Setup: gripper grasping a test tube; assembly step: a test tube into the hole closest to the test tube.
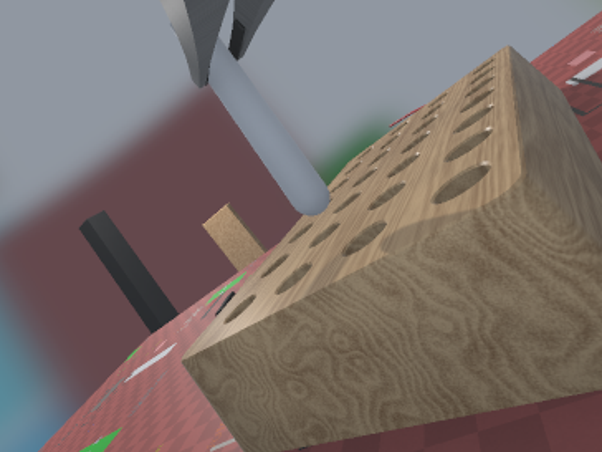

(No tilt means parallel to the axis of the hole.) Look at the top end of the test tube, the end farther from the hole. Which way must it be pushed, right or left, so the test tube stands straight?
Left

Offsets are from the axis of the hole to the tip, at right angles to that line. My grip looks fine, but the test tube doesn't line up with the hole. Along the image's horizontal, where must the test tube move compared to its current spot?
To the right of it.

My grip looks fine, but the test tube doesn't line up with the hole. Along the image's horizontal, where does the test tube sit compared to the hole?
To the left of it.

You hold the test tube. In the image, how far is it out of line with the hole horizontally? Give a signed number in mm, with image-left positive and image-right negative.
+4 mm

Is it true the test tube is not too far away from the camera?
No
